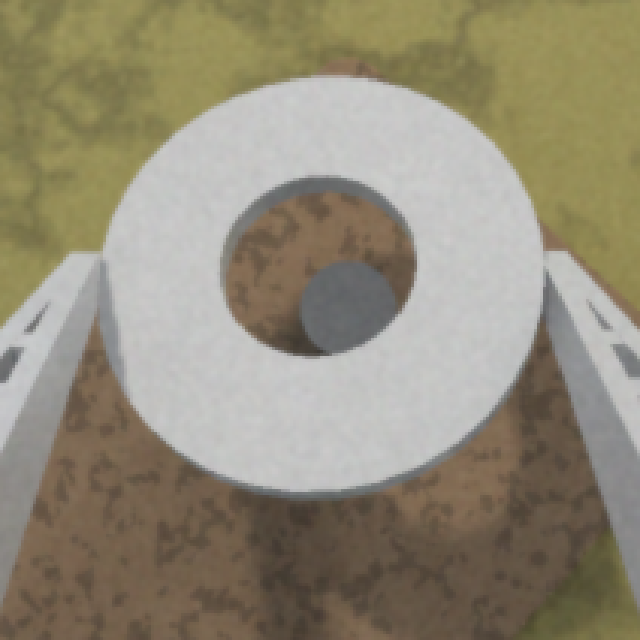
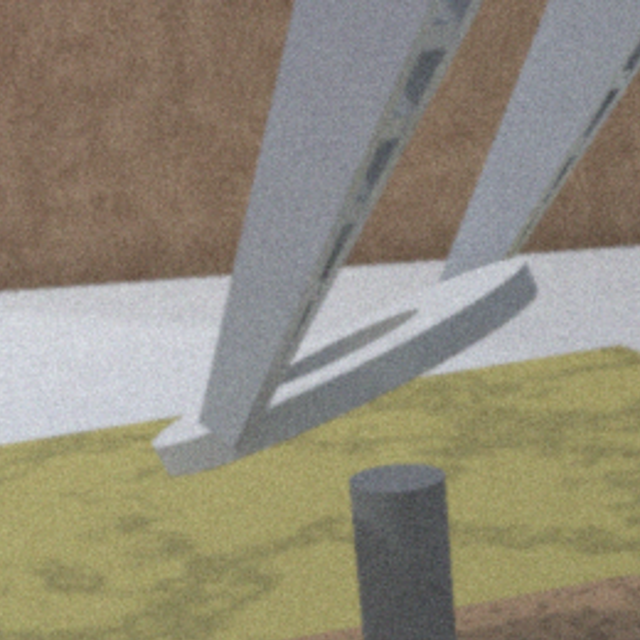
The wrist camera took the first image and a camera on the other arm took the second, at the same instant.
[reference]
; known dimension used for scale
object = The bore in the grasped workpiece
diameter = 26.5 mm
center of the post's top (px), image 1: [348, 308]
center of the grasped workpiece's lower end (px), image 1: [321, 277]
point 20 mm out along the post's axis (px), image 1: [351, 305]
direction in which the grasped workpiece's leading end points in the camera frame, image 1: [0.09, 0.51, 0.86]
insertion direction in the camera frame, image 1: [-0.02, 0.17, 0.99]
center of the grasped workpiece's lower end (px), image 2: [351, 380]
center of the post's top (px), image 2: [396, 477]
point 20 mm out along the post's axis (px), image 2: [386, 346]
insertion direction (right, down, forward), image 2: [0.07, 0.93, 0.35]
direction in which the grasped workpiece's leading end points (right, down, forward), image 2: [0.43, 0.87, 0.25]
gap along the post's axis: 16 mm
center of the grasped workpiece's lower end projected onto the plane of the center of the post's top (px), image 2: [360, 483]
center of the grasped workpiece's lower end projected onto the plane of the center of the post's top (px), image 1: [321, 282]
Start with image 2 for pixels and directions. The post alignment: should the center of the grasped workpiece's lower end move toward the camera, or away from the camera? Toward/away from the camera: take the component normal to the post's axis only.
away
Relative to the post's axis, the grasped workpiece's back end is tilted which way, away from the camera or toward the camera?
away
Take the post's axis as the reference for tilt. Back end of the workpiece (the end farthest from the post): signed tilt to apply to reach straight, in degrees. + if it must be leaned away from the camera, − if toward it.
-5°
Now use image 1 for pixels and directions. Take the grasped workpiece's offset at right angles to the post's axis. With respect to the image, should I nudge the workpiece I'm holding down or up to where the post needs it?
down
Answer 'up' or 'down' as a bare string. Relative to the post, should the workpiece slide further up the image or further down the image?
down
